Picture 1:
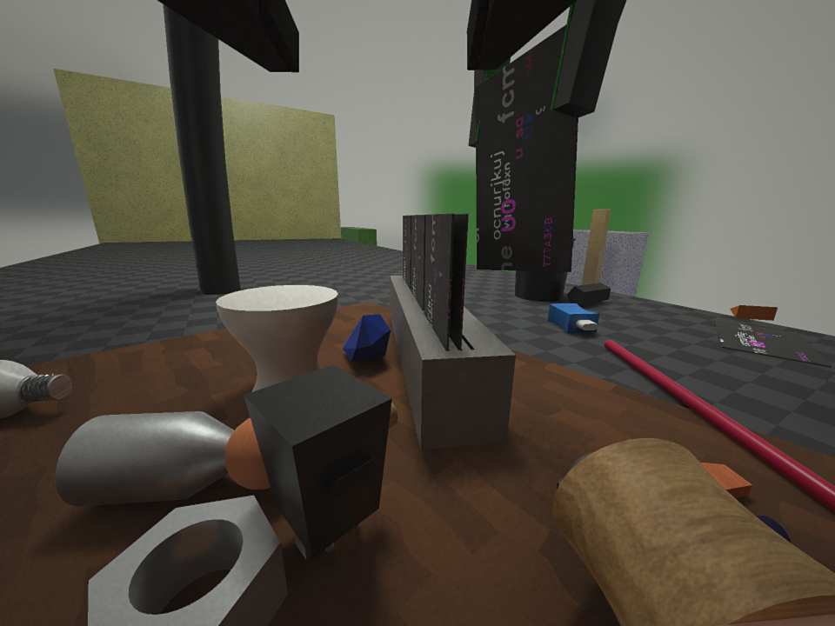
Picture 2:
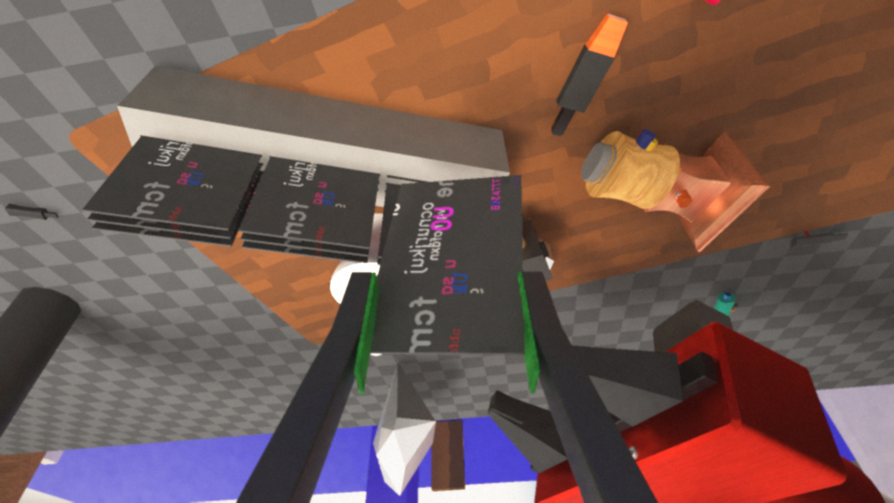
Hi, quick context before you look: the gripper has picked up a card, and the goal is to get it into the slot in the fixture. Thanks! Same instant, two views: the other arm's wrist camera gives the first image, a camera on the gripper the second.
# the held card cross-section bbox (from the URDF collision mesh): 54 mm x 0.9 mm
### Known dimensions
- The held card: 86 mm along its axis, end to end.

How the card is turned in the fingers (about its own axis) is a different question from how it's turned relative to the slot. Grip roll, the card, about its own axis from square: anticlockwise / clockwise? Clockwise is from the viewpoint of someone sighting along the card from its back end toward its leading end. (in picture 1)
anticlockwise
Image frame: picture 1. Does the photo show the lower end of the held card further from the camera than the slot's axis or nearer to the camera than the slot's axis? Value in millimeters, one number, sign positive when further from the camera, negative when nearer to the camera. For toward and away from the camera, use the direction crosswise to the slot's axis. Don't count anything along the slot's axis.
5.5
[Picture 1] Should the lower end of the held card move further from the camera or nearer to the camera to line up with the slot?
nearer
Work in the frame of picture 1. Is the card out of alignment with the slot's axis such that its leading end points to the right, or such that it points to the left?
right
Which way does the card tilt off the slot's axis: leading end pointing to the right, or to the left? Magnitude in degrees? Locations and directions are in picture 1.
4° right
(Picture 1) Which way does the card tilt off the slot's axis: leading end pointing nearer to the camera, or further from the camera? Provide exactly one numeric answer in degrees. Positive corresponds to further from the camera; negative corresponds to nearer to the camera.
-5
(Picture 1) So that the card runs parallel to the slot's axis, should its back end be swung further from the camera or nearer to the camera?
nearer
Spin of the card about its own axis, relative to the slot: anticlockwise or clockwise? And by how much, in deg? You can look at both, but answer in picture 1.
22° anticlockwise
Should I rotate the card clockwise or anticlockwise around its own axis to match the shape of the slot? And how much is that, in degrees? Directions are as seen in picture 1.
22° clockwise
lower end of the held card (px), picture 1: (516, 270)
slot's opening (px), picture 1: (455, 327)
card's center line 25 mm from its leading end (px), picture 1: (517, 213)
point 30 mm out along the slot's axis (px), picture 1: (458, 264)
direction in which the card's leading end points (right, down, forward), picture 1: [0.04, 0.98, 0.19]
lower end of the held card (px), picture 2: (459, 179)
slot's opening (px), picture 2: (438, 184)
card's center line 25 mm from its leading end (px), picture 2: (454, 219)
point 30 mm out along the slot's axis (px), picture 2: (439, 224)
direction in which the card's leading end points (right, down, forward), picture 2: [0.10, -0.74, 0.66]
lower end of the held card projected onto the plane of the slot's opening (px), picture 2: (457, 144)
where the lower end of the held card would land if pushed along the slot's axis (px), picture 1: (511, 328)
